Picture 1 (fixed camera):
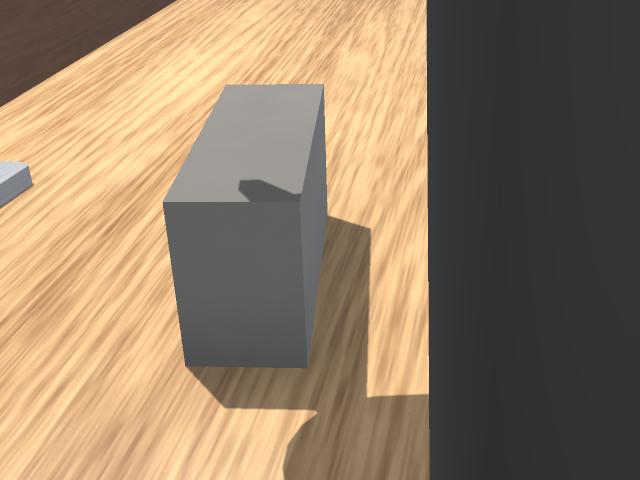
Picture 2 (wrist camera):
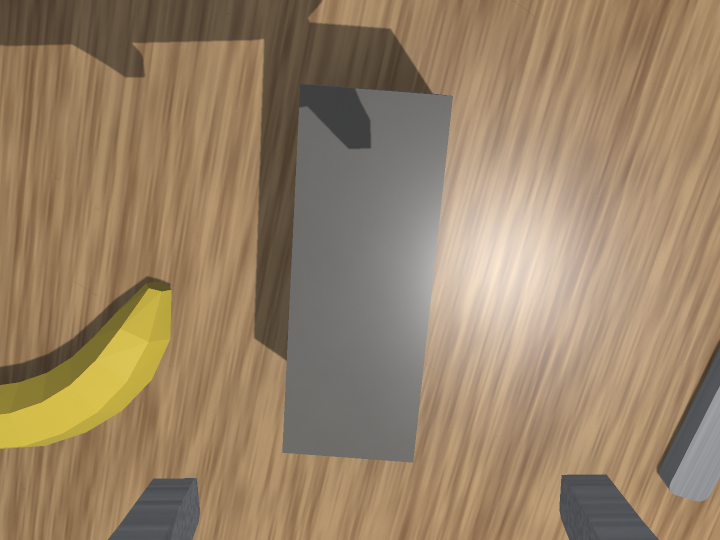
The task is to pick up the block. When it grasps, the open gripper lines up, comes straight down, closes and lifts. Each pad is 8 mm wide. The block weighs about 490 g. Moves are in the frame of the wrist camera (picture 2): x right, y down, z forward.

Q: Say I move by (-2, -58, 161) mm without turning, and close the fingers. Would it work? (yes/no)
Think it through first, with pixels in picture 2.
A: Open fingertips: (290, 218) and (436, 216)
Their height above the table: 42 mm
Way in: clear.
The fingers overlap it by 35 mm from their tips.
Width at the pads: 52 mm
Once gripped, the pads press on it about 5° from head-on.
Weight: about 490 g
Center of mass: (362, 261), 19 mm horizontally from the middle of where it's gripped
The pads can hold that.
Answer: yes
